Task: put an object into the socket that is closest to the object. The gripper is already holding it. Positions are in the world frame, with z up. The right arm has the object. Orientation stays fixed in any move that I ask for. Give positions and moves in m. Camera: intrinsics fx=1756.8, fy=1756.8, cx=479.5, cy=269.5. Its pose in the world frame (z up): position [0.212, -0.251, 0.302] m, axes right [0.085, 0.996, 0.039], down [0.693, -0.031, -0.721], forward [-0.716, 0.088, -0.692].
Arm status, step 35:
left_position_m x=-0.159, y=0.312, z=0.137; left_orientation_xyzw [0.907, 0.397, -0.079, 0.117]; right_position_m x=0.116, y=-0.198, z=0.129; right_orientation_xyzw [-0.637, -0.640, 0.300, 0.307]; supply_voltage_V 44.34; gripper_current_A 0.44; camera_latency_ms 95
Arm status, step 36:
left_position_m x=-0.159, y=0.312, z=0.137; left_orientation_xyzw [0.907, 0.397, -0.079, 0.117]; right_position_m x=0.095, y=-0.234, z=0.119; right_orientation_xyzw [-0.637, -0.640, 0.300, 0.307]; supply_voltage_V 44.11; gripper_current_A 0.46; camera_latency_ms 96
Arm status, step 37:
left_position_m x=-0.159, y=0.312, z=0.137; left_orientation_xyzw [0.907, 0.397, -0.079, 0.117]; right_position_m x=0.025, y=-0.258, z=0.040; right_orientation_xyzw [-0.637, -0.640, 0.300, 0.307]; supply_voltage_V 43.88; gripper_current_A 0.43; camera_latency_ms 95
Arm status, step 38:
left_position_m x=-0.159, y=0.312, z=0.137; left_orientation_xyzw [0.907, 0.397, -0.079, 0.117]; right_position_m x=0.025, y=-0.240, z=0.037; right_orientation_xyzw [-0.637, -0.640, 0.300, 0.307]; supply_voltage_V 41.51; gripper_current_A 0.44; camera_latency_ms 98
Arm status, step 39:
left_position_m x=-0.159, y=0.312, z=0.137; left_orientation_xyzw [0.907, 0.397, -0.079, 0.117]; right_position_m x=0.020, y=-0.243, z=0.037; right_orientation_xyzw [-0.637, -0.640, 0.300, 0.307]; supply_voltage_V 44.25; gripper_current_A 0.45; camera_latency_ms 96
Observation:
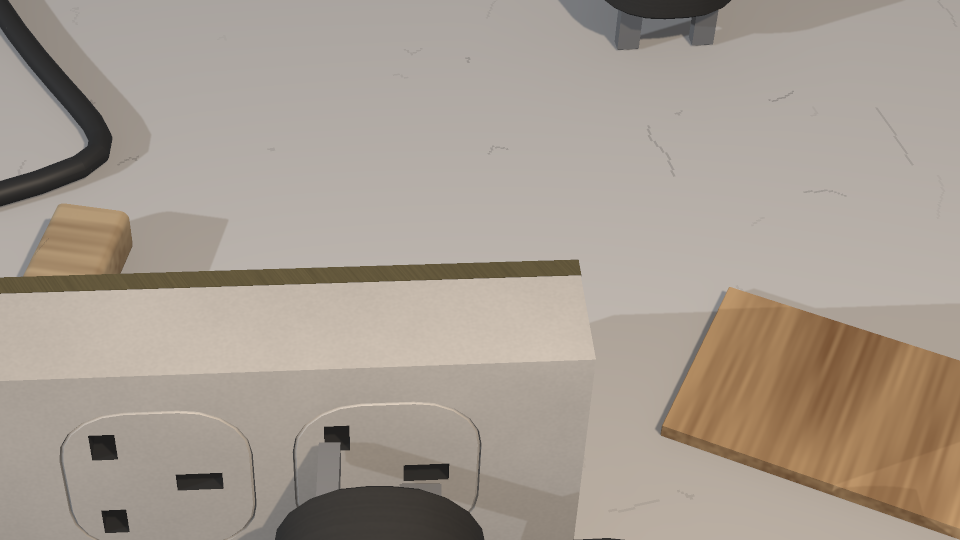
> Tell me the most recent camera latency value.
96 ms
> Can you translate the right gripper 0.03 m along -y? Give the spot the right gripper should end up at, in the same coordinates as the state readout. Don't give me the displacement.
x=0.020, y=-0.273, z=0.037
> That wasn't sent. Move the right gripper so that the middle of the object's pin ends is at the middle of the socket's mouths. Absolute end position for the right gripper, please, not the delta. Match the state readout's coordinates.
x=0.018, y=-0.242, z=0.039
